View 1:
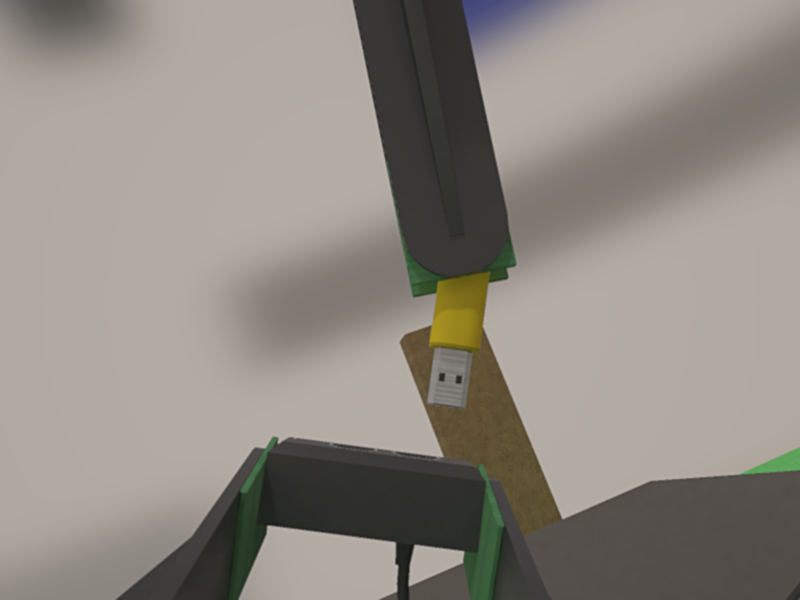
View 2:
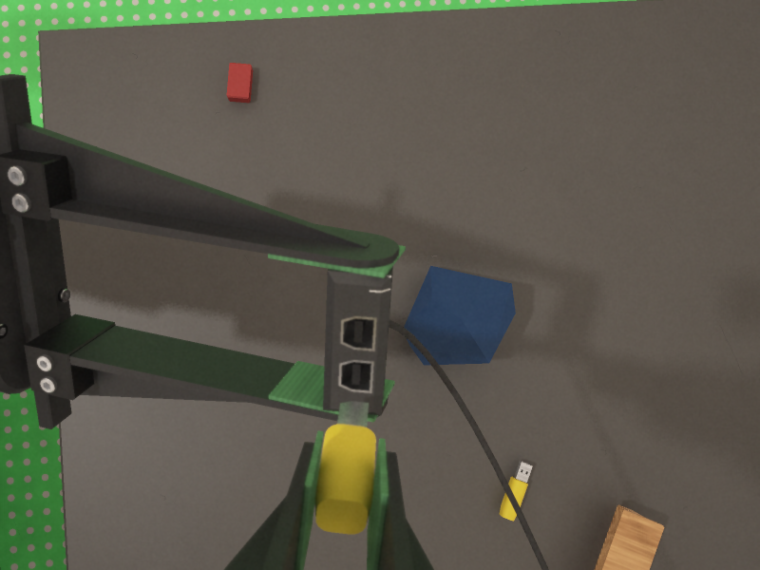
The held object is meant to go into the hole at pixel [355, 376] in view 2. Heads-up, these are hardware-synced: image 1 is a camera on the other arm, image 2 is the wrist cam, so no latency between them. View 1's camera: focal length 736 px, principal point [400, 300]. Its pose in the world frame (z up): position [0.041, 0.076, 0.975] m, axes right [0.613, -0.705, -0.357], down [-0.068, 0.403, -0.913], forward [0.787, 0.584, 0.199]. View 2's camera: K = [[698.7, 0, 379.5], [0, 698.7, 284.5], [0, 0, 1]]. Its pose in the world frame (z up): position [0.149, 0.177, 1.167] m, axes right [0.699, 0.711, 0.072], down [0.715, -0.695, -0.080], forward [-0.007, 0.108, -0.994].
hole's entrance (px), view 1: [416, 455]
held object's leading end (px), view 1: [446, 406]
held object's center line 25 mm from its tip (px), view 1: [461, 290]
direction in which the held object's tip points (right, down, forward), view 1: [-0.15, 0.98, -0.16]
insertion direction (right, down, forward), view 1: [-0.13, 0.98, -0.12]
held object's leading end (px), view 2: [353, 413]
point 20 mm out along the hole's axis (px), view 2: [347, 417]
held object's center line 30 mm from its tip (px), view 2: [344, 491]
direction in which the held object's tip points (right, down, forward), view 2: [0.03, -0.41, 0.91]
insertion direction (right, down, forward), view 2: [0.07, -0.39, 0.92]
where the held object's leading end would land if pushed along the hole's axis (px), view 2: [357, 391]
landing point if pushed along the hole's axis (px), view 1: [439, 458]
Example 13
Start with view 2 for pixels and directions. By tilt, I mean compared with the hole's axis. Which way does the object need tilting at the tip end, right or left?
Right
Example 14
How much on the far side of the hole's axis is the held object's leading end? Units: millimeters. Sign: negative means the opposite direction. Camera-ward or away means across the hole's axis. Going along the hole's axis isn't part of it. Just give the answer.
4.8
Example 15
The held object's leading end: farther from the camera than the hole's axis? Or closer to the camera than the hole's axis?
farther
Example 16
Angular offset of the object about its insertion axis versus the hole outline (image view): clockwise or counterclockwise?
clockwise
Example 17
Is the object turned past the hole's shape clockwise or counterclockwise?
clockwise
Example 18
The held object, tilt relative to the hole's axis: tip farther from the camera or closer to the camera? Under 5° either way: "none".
none
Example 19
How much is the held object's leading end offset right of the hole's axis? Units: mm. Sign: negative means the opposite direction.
1.1
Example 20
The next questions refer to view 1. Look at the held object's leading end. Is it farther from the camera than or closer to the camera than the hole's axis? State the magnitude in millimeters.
farther, 0.9 mm
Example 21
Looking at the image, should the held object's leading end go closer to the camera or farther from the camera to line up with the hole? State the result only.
closer
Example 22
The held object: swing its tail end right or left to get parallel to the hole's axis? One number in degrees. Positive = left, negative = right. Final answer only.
1
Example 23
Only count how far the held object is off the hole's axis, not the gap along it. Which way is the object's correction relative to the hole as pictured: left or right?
Left
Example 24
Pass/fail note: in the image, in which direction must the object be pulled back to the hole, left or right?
Left
